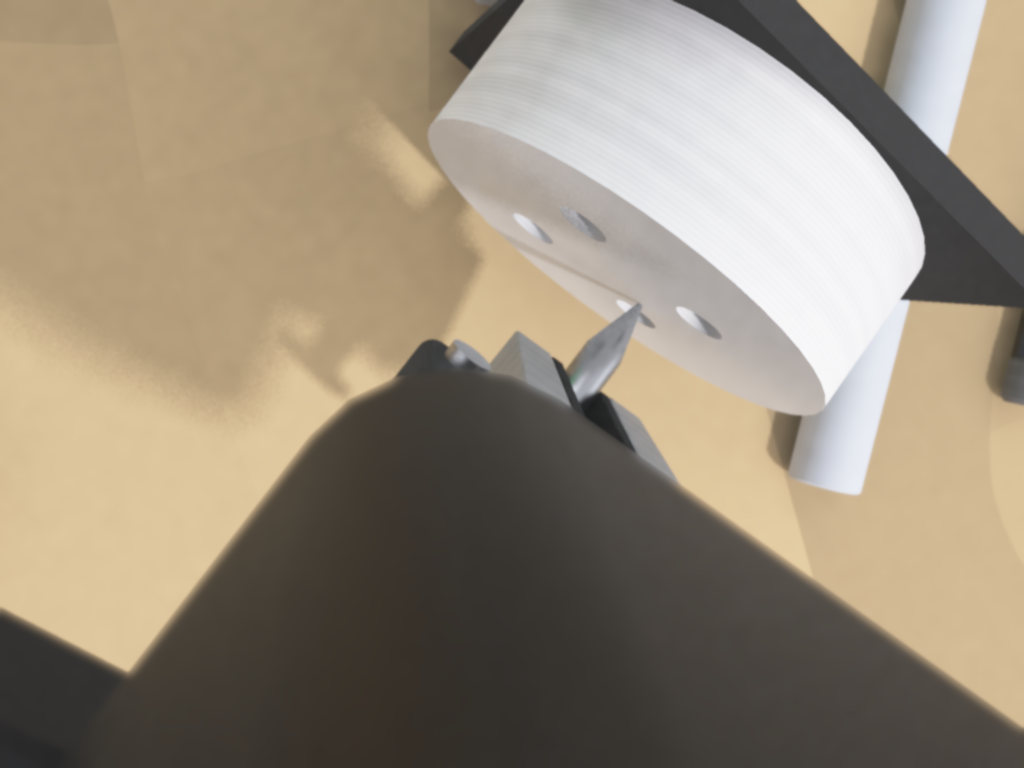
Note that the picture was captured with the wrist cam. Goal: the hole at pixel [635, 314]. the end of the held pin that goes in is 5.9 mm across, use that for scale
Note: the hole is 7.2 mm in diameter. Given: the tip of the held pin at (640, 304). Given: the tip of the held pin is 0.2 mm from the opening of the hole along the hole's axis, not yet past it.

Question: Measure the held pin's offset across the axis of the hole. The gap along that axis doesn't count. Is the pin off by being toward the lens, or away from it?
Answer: Toward the lens, 8.3 mm.

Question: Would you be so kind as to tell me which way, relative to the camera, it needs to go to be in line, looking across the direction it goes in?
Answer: Away from the camera
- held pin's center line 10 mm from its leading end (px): (598, 359)
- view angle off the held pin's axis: 77 deg
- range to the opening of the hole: 15.2 cm
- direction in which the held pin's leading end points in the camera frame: [0.61, -0.79, 0.09]
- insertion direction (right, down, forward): [0.59, -0.81, 0.07]
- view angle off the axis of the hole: 79 deg
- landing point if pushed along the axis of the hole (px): (640, 303)
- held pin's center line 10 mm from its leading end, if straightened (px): (599, 360)
